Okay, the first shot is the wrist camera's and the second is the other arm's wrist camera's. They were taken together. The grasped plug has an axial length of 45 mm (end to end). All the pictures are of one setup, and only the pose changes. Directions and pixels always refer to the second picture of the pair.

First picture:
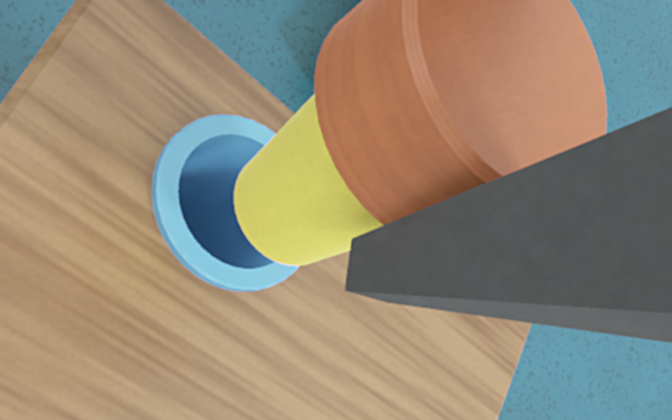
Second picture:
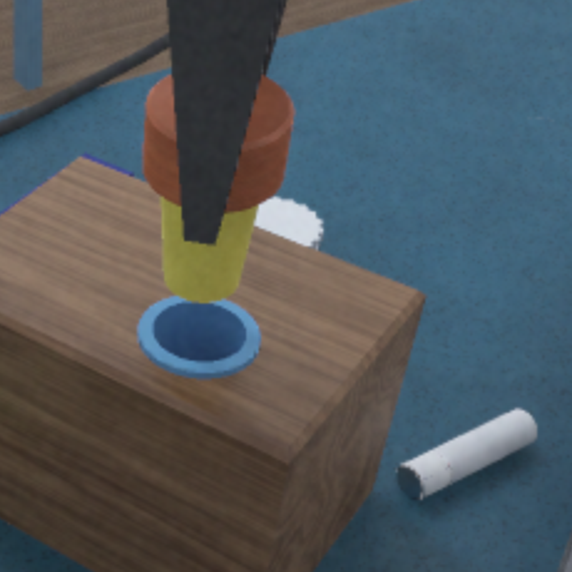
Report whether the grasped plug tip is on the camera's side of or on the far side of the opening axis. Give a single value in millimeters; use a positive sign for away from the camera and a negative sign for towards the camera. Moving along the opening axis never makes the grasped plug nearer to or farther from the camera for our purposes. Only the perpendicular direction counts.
4.0
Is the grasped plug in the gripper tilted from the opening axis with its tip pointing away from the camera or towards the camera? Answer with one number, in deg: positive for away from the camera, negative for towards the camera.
5
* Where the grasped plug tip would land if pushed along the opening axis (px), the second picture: [196, 319]

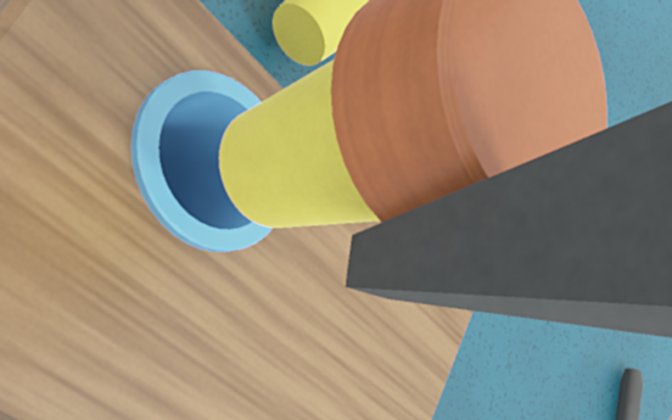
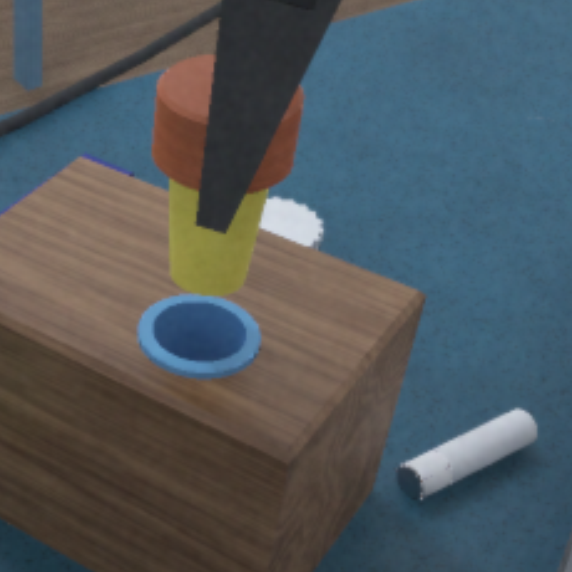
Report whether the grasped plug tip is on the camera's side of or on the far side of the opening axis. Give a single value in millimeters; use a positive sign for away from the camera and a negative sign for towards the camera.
3.8
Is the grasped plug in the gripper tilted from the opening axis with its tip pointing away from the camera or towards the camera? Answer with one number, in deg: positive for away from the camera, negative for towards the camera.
0
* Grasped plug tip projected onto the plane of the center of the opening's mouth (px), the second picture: [201, 320]

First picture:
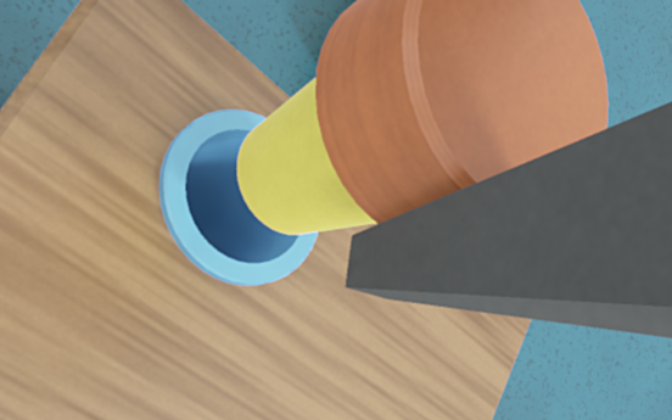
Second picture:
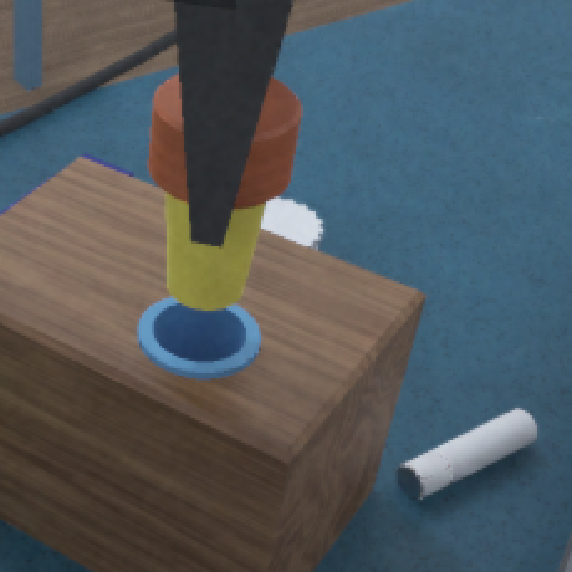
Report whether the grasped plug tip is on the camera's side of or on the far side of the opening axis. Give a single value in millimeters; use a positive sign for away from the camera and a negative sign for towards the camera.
-0.2
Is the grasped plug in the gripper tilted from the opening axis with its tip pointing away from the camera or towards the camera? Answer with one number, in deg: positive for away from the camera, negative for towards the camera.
0
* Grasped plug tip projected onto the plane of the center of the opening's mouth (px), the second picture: [199, 331]

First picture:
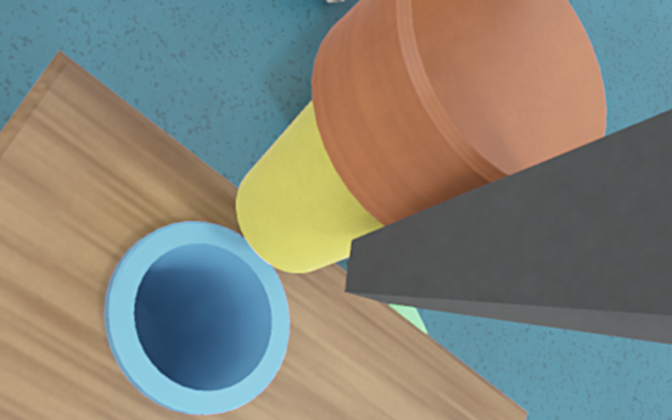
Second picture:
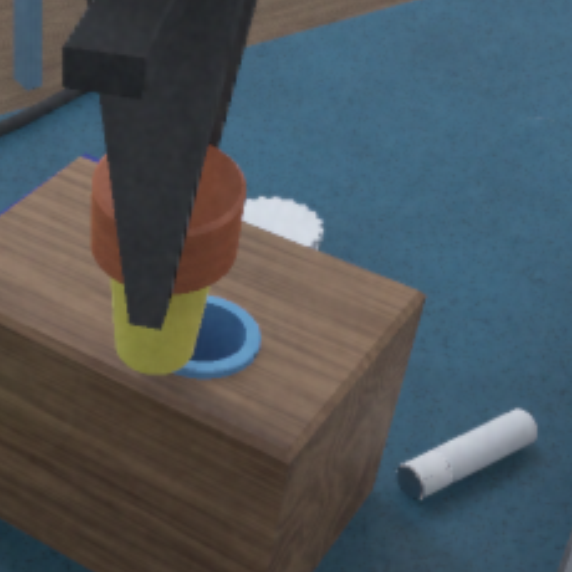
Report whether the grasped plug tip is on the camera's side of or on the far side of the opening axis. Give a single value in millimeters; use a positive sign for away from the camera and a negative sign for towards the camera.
-14.5
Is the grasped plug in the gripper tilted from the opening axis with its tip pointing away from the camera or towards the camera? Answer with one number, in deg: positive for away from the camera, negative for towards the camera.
8
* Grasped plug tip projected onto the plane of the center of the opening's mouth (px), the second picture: [152, 368]

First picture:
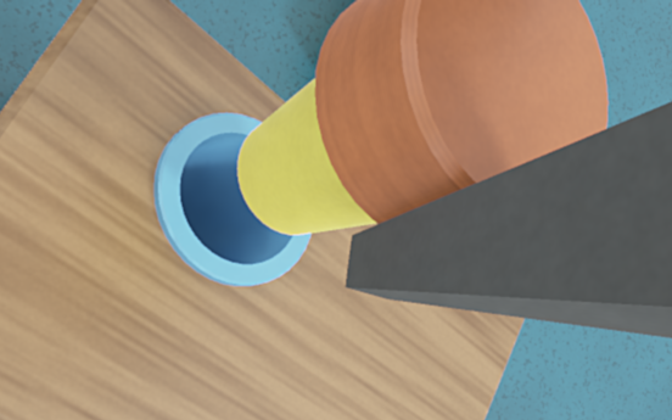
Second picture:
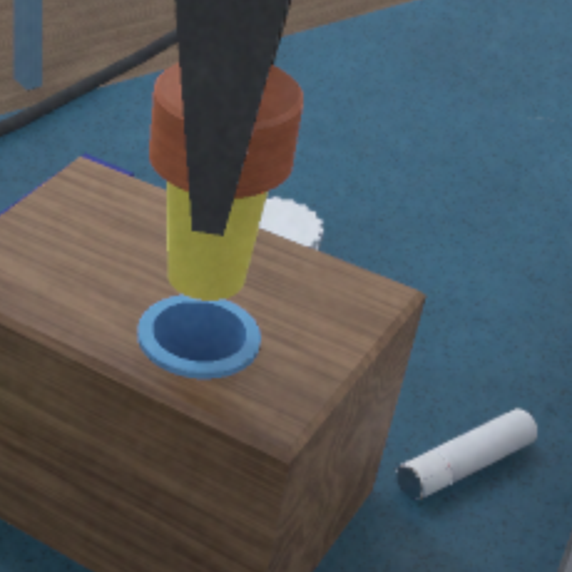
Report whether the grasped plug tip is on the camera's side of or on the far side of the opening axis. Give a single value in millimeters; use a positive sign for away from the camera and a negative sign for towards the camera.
0.0
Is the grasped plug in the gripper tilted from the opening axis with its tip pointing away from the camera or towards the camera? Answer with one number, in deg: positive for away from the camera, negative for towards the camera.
0
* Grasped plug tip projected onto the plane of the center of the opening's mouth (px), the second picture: [199, 330]
